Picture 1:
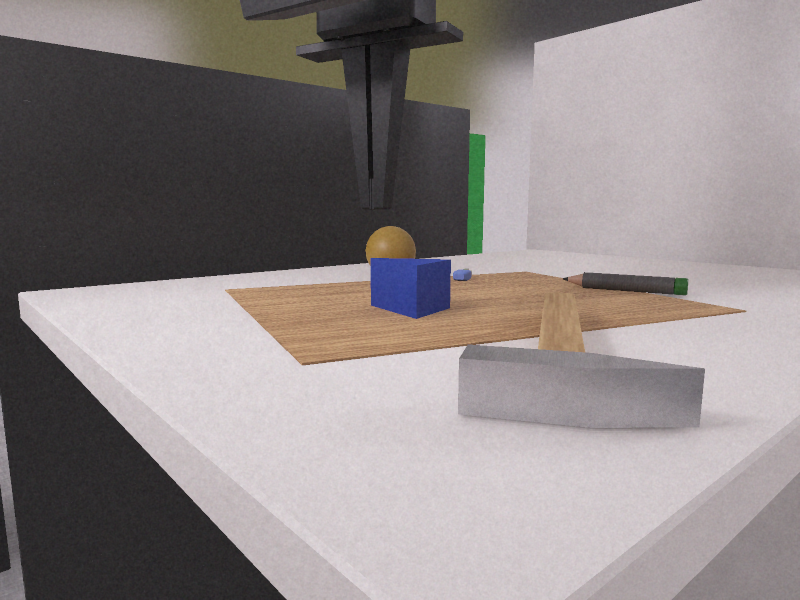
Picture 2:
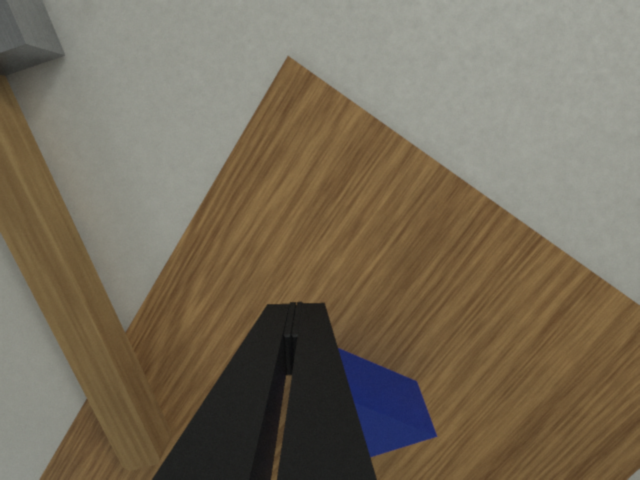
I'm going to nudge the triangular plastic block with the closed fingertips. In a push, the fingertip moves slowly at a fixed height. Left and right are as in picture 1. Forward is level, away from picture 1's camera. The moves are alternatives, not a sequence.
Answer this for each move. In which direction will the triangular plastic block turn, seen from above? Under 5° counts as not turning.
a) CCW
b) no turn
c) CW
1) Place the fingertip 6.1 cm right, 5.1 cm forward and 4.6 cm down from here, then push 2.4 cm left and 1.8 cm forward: b
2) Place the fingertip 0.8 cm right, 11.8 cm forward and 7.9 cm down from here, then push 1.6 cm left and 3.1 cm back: a
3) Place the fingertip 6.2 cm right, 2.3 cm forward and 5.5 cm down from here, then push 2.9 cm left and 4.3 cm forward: b
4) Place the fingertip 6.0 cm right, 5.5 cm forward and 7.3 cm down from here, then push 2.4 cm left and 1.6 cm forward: b
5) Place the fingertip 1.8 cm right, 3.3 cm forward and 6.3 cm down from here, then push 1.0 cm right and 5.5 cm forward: a
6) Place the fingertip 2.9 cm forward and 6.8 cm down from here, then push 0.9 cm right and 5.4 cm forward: c
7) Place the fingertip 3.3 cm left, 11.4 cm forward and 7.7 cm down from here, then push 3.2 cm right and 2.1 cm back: b
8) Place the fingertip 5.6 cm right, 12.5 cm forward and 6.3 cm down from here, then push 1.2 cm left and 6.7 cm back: c
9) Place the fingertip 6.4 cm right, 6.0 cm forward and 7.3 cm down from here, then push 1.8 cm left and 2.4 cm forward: a
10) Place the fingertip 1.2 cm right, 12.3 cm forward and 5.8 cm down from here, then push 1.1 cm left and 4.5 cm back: a
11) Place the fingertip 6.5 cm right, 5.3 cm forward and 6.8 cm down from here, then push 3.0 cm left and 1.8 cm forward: b
